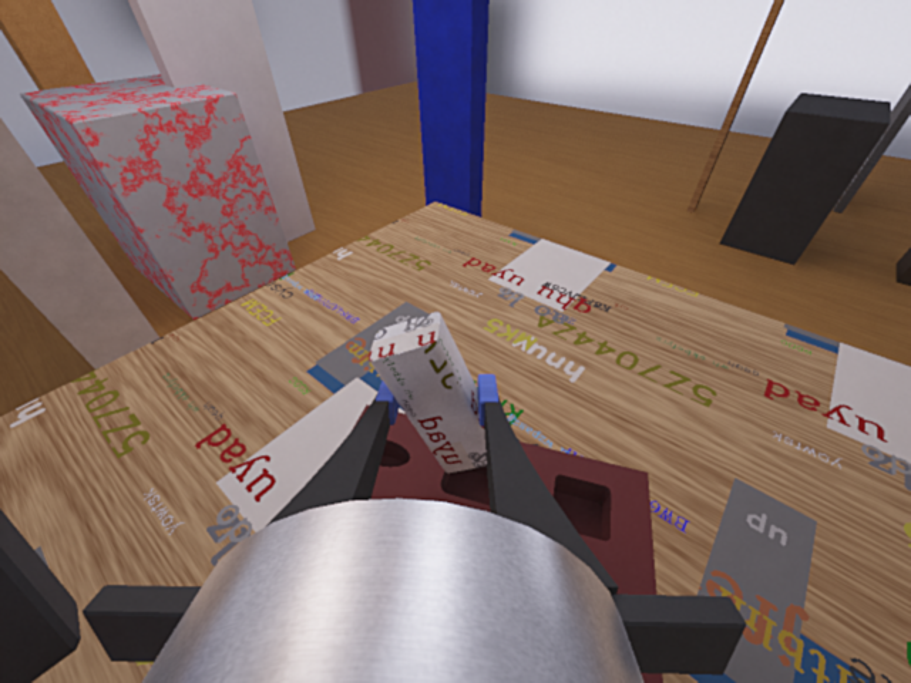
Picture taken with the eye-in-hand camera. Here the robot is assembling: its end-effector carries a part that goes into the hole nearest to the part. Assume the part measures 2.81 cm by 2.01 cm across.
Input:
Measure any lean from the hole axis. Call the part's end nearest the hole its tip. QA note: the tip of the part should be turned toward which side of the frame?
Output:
Left
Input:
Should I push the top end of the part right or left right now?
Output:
Right
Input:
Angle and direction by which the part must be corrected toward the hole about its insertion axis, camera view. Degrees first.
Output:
15° clockwise
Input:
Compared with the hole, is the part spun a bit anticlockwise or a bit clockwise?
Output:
anticlockwise
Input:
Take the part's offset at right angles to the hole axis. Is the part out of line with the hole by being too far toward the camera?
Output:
No
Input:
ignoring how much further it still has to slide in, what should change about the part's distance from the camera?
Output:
make it closer
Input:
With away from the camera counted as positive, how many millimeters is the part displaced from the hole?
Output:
2.4 mm
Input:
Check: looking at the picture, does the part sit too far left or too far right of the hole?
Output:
Too far left
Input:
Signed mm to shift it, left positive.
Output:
-2.3 mm
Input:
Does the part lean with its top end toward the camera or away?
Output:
away
